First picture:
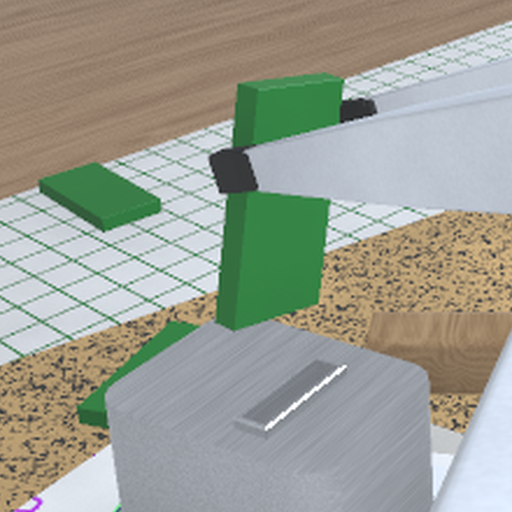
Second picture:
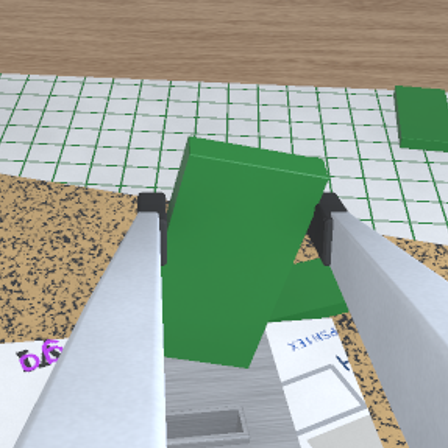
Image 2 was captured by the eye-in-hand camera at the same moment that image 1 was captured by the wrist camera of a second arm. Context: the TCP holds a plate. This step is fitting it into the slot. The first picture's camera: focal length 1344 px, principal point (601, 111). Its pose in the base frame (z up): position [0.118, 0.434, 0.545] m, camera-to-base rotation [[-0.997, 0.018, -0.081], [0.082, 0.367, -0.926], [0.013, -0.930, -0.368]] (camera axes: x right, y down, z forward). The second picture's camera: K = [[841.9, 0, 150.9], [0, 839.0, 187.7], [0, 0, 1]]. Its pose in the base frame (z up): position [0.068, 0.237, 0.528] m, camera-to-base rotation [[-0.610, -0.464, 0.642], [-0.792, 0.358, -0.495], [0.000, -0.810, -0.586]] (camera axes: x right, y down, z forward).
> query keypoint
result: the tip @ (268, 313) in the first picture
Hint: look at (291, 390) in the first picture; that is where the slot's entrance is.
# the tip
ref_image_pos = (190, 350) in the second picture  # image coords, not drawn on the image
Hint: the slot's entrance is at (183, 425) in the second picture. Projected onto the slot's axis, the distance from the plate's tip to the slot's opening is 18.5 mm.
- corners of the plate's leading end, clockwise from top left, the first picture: (214, 322), (299, 296), (318, 304), (234, 331)
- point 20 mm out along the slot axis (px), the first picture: (285, 318)
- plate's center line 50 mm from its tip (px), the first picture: (289, 114)
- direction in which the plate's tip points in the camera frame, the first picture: [-0.15, 0.96, 0.22]
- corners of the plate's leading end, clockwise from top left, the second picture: (132, 332), (245, 348), (248, 369), (132, 353)
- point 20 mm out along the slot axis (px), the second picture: (185, 369)
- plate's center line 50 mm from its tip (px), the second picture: (247, 188)
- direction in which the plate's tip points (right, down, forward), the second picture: [-0.20, 0.77, 0.60]
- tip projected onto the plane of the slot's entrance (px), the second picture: (188, 402)
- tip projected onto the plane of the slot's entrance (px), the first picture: (274, 378)
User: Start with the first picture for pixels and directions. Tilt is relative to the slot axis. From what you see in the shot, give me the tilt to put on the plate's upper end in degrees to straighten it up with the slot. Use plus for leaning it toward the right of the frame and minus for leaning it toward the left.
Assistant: -10°
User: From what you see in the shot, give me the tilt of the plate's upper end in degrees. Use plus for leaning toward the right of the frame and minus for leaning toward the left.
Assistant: 10°
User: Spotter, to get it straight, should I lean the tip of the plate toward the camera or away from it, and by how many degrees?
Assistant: Away from the camera, 6°
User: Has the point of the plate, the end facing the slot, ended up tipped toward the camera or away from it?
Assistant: Toward the camera
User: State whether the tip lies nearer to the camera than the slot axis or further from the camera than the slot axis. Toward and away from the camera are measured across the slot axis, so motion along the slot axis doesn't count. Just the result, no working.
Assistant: further
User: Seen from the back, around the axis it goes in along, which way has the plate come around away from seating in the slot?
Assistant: Clockwise
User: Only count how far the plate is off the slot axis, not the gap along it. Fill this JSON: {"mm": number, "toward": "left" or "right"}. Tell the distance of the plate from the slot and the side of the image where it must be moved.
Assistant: {"mm": 3.8, "toward": "right"}
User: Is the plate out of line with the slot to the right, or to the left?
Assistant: left
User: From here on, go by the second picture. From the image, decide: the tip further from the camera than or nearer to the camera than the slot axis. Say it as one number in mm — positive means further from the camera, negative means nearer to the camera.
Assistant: 7.4
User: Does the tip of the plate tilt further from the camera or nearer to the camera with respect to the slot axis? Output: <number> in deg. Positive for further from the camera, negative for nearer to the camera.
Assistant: 1
